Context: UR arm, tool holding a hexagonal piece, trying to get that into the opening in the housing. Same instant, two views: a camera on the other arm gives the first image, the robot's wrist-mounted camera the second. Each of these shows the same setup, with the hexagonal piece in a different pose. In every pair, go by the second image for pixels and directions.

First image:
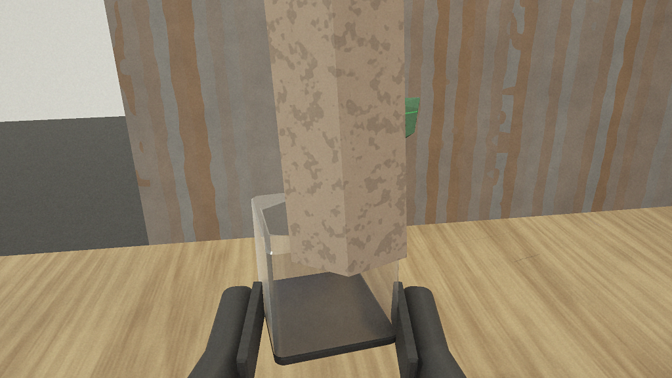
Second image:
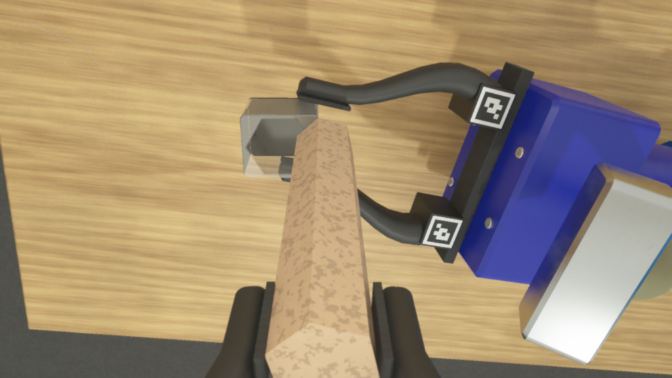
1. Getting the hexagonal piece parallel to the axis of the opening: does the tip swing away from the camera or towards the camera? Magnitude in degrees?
Away, 2°
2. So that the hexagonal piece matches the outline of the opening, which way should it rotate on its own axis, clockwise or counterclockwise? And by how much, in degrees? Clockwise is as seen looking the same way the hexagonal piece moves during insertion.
Counterclockwise, 17°
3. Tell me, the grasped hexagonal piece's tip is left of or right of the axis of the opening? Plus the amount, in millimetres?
Right, 17.0 mm
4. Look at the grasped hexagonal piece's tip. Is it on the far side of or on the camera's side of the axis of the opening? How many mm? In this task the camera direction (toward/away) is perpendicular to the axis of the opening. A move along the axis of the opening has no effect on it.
Camera's side, 3.1 mm
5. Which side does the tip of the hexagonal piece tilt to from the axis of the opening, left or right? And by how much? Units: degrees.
Right, 1°
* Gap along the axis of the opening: 0.9 mm

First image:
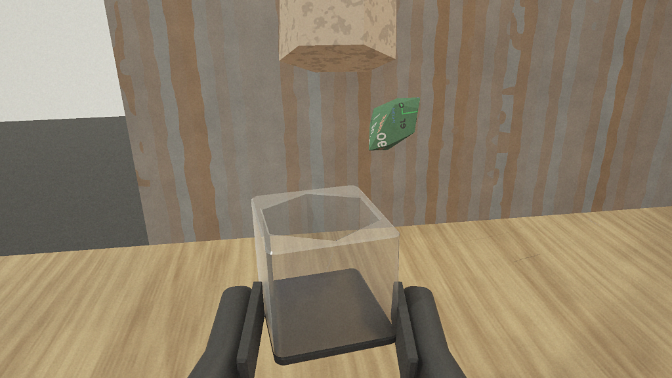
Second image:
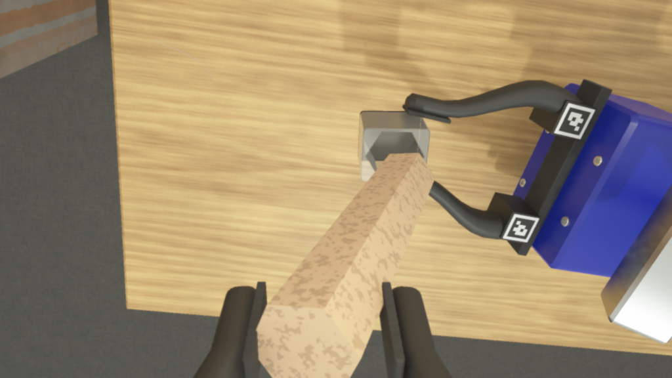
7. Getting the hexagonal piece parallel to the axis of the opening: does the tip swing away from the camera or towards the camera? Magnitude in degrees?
Towards, 14°
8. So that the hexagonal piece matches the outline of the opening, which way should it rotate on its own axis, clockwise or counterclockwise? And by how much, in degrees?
Clockwise, 9°
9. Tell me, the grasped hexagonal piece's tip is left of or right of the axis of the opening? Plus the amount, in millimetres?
Right, 1.6 mm
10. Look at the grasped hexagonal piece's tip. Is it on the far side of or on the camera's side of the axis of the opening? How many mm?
Camera's side, 4.3 mm
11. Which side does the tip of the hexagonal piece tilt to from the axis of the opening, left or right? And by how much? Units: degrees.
Right, 15°
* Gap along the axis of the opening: 31.2 mm

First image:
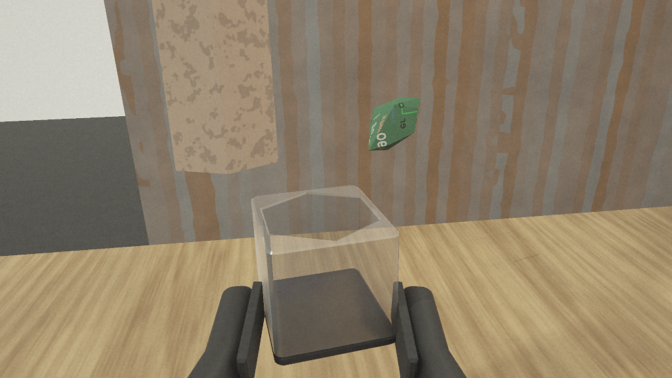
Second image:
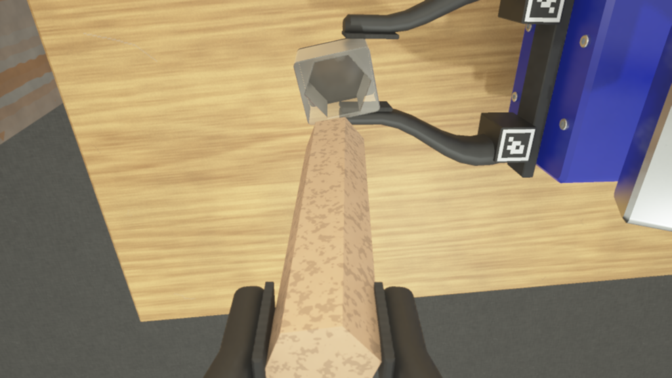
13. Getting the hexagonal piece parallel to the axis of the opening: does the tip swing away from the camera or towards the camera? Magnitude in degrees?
0°
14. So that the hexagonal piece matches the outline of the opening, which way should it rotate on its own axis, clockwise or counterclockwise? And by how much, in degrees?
Counterclockwise, 2°
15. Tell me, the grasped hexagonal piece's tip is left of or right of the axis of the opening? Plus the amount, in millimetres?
Left, 2.1 mm
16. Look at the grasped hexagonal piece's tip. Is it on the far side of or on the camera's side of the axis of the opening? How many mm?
Far side, 17.9 mm
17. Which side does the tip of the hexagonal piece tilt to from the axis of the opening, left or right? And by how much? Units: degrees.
Right, 2°
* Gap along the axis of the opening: 12.3 mm

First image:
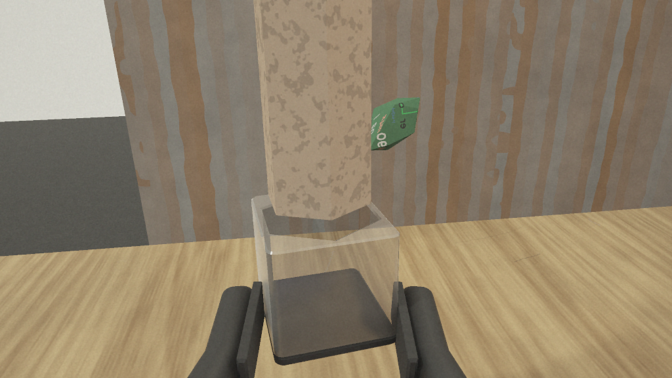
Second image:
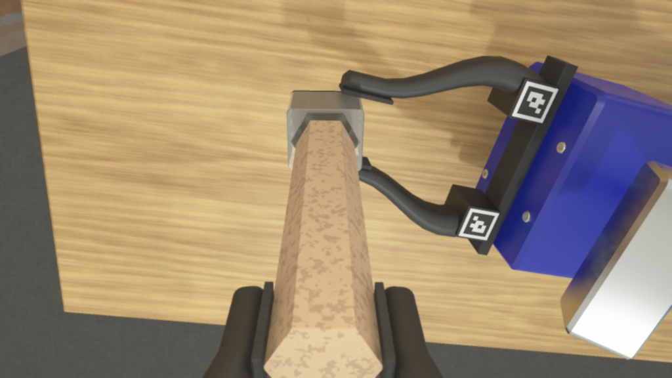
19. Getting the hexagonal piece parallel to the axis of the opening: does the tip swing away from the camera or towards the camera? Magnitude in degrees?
0°
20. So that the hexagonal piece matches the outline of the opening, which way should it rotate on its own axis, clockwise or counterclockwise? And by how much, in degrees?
0°
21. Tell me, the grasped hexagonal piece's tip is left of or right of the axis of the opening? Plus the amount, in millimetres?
0.0 mm
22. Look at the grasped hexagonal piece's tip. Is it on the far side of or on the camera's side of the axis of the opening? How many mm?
0.0 mm
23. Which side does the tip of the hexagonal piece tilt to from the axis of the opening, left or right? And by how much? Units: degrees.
0°
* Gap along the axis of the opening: 3.2 mm

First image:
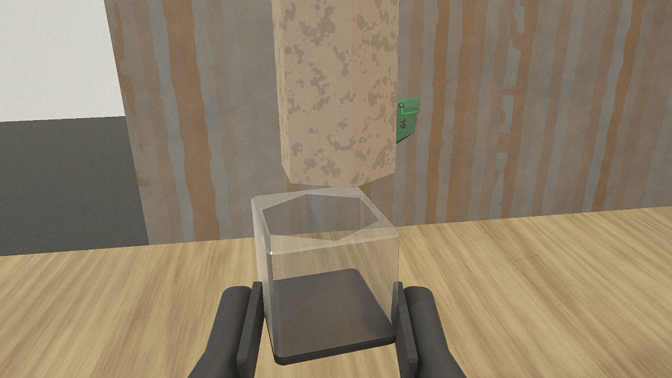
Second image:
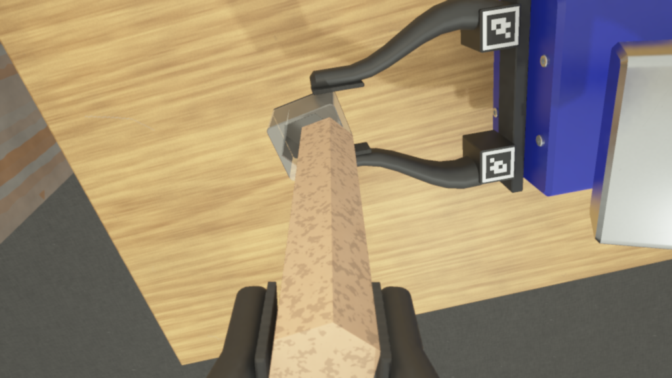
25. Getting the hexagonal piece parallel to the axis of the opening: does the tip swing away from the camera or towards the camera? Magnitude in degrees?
0°
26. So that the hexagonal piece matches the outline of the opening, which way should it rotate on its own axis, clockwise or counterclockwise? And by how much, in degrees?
Counterclockwise, 1°
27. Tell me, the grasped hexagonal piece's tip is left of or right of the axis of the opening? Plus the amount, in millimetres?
Right, 5.5 mm
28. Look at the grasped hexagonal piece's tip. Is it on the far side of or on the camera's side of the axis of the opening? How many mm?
Camera's side, 5.1 mm
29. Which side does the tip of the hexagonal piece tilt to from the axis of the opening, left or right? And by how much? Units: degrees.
0°
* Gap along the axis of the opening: 12.0 mm
